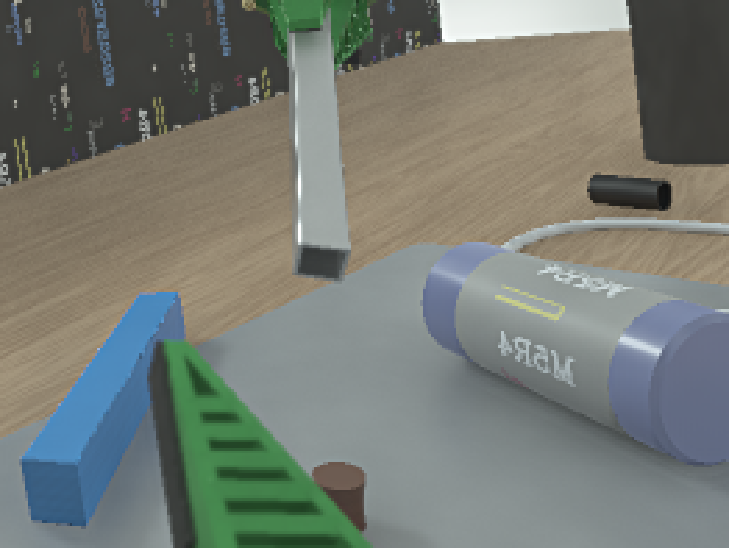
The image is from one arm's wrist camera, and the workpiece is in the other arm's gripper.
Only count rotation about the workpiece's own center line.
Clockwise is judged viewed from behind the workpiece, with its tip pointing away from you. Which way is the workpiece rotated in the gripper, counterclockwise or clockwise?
Counterclockwise

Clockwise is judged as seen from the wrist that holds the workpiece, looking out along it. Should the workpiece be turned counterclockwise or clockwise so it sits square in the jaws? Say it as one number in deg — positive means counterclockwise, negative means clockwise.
-15.5

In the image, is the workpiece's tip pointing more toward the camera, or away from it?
Toward

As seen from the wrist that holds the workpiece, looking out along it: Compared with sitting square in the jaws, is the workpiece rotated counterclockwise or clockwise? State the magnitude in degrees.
Counterclockwise, 15.5 degrees
